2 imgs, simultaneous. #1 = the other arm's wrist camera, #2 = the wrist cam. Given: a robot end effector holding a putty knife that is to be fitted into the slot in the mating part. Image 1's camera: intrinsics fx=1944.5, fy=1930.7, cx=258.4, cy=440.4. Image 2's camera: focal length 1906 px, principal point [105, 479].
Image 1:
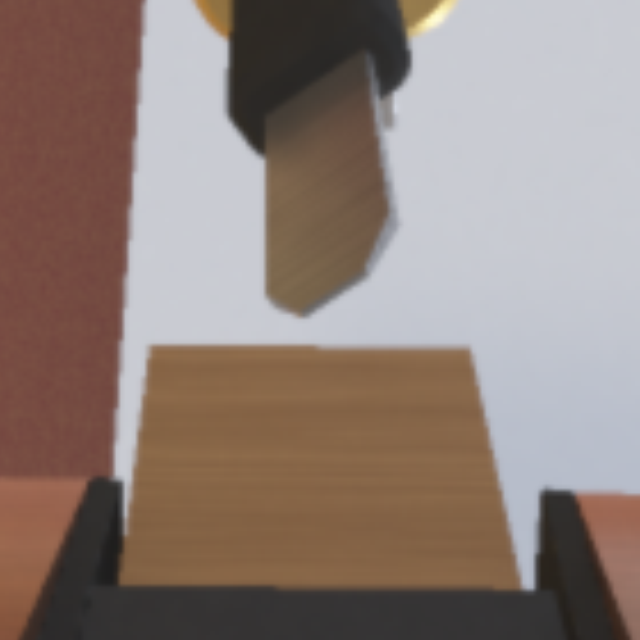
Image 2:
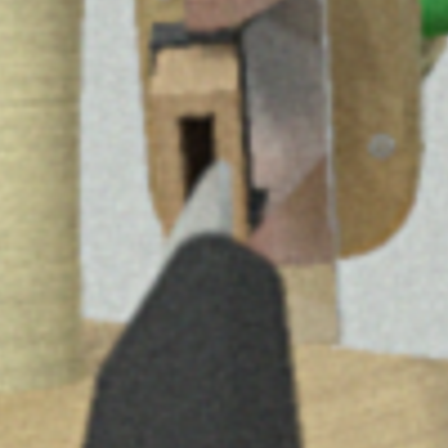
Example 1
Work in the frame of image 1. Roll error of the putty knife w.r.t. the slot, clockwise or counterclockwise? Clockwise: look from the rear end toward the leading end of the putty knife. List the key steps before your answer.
Across its leading end, its midline runs from [301, 315] to [366, 273]
Matched to the slot, that would run from [294, 294] to [373, 294]
So it's rolled about 36° clockwise
So: clockwise
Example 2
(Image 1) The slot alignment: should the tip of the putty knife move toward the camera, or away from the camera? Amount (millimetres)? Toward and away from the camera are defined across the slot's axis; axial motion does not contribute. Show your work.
Image 1: leading end at [334, 294], slot at [308, 413]
Image 2: leading end at [195, 196], slot at [200, 176]
Let g be the gap along the axis, d the offset away from image 1's camera, and s the offset to the right in image 1
s ≈ 2.8 mm
In image 1 it looks 11.0 mm out along the axis: 0.46 g - 0.89 d + 0.02 s = 11.0
In image 2 it looks -0.5 mm across the axis (right is positive): -1.0 d - 0.04 s = -0.5
Solving: g = 24.5 mm, d = 0.4 mm
So: toward, 0.4 mm
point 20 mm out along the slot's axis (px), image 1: [304, 313]
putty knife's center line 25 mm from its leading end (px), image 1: [326, 198]
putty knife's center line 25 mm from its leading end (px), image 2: [193, 243]
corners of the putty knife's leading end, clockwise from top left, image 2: [207, 171], [213, 174], [184, 220], [178, 217]
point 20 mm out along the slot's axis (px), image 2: [199, 208]
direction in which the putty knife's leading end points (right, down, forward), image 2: [0.06, -0.37, 0.93]
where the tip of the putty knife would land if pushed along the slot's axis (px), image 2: [197, 157]
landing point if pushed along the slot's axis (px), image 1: [343, 415]
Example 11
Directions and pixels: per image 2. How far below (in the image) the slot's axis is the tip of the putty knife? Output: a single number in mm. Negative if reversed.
-2.8
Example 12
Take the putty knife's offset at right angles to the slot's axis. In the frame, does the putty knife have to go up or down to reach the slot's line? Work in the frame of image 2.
It has to go down in the frame.
